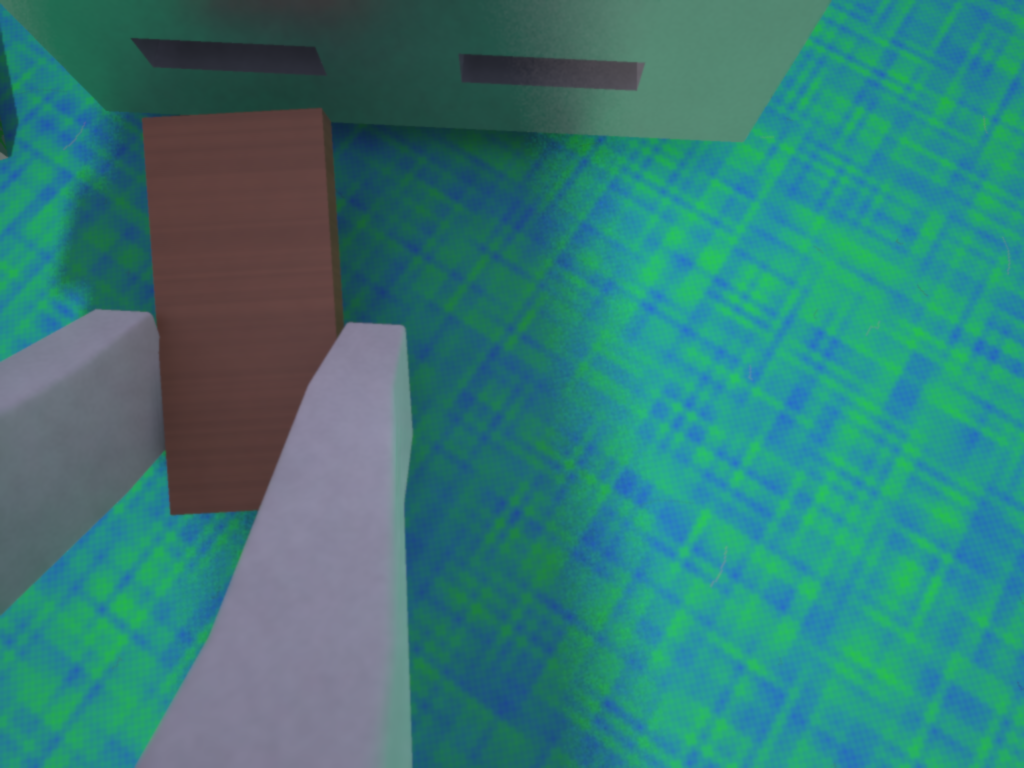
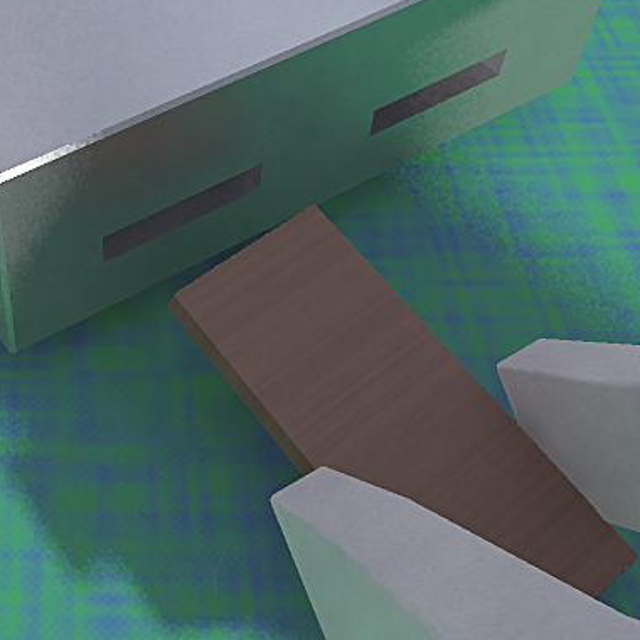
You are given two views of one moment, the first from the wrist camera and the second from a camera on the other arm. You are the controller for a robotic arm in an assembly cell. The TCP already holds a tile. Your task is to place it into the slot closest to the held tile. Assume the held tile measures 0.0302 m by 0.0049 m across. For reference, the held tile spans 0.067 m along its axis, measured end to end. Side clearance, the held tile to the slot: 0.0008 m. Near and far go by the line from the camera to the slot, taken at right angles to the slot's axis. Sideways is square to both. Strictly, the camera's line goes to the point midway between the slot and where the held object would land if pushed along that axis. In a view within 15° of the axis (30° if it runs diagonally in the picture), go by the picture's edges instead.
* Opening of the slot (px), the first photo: (231, 57)
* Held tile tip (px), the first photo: (238, 118)
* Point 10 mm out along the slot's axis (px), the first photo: (221, 105)
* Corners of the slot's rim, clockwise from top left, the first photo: (129, 37), (315, 46), (327, 75), (153, 67)
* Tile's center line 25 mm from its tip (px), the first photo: (248, 264)
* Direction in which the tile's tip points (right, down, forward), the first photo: [-0.06, -1.00, -0.02]
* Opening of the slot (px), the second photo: (184, 212)
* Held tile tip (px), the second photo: (241, 253)
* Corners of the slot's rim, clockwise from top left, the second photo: (102, 237), (262, 162), (259, 189), (103, 263)
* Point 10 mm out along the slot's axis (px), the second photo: (219, 251)
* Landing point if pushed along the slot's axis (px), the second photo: (199, 207)
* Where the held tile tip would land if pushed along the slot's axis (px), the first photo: (250, 60)
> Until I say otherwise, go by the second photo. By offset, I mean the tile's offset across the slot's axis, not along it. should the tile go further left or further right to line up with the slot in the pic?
further left
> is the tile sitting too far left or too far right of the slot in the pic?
too far right
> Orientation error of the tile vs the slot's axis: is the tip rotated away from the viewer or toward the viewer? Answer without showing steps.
Toward
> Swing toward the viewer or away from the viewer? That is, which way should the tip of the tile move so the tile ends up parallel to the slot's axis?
Away
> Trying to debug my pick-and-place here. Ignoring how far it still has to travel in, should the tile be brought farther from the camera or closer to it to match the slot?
Closer
